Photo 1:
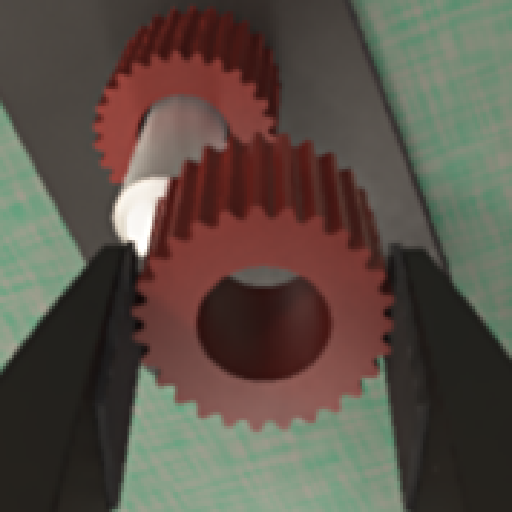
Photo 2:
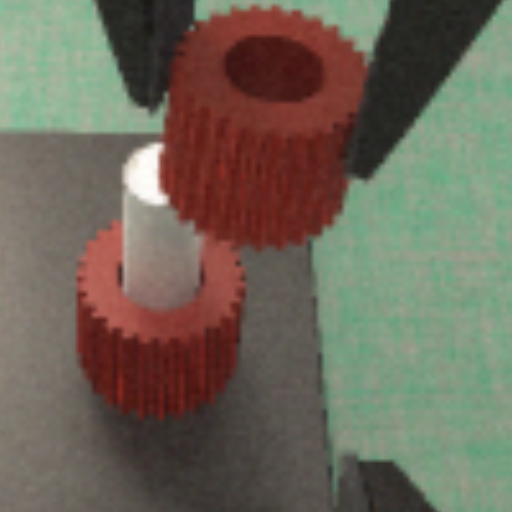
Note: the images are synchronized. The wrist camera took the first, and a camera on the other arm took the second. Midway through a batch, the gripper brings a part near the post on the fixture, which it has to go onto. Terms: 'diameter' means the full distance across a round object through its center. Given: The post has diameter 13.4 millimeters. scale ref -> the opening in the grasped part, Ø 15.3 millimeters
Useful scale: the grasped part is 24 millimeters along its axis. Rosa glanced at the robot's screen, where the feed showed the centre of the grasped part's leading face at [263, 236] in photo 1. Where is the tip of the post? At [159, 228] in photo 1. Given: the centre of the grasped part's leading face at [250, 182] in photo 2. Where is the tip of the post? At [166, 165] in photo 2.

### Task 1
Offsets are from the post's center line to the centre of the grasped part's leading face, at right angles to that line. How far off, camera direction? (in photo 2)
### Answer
3.8 mm too close to the camera.
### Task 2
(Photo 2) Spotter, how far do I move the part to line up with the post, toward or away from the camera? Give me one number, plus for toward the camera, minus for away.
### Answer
-3.8 mm
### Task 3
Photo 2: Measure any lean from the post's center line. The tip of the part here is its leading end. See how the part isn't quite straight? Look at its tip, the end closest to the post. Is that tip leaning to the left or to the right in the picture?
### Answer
Left
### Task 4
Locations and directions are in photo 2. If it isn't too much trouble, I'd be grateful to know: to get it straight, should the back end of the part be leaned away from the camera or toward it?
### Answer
Toward
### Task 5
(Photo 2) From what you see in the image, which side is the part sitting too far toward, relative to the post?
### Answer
The right
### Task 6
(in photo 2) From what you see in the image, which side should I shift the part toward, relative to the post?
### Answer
The left
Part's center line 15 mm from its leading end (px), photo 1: [263, 289]
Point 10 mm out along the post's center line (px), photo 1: [149, 268]
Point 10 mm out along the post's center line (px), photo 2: [168, 122]
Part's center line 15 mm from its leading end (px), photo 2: [265, 112]
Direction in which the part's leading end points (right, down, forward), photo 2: [-0.08, 0.67, 0.73]
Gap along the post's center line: 1.6 mm
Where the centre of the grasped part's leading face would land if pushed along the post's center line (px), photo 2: [250, 189]
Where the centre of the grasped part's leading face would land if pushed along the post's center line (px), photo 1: [264, 230]
